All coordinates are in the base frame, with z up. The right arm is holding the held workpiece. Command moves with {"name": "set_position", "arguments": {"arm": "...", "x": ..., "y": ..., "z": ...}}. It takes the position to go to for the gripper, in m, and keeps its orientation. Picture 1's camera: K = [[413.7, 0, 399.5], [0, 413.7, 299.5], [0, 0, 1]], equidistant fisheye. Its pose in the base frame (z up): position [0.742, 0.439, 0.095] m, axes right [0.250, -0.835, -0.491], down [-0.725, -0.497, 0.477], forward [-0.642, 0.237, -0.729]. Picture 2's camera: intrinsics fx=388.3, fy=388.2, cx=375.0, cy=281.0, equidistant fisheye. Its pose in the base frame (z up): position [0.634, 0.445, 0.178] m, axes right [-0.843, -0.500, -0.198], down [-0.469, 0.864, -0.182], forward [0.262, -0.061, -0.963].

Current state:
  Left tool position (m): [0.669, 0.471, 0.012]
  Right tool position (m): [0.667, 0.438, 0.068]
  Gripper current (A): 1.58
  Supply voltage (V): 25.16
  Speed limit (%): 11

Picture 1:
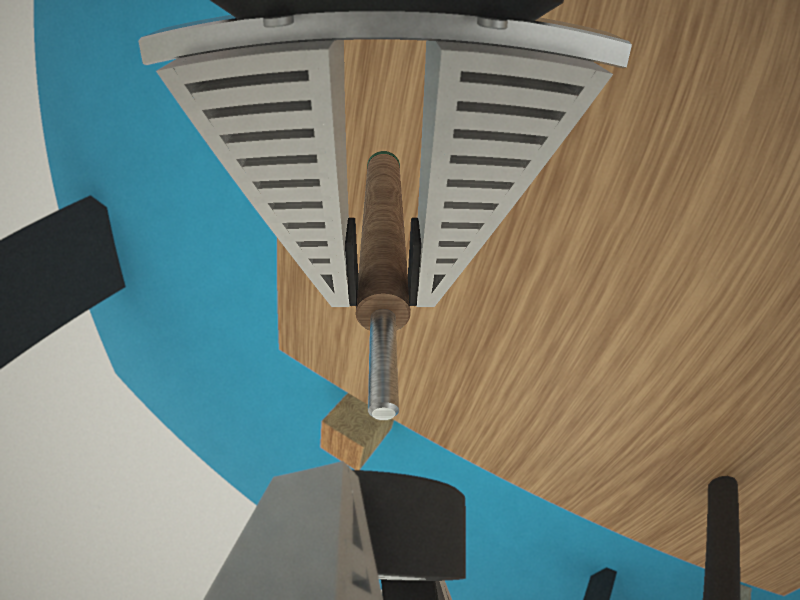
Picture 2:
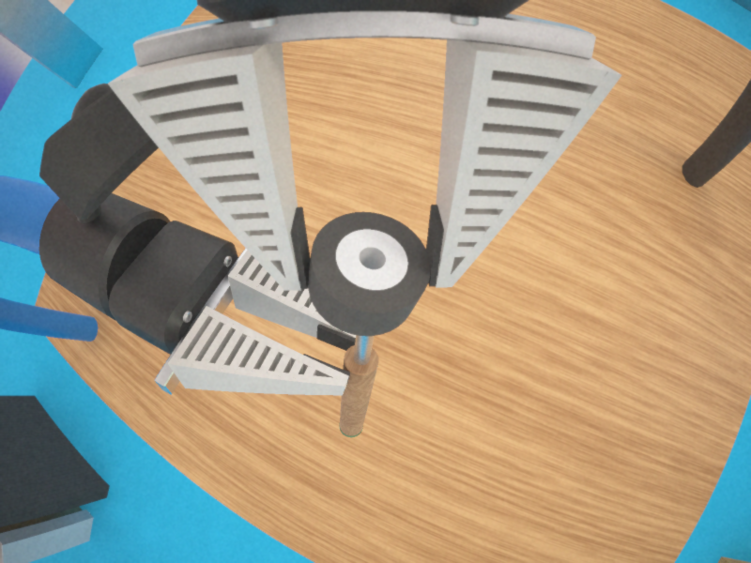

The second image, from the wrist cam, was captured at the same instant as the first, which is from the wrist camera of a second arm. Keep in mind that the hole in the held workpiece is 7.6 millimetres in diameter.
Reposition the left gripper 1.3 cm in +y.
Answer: {"name": "set_position", "arguments": {"arm": "left", "x": 0.669, "y": 0.484, "z": 0.012}}
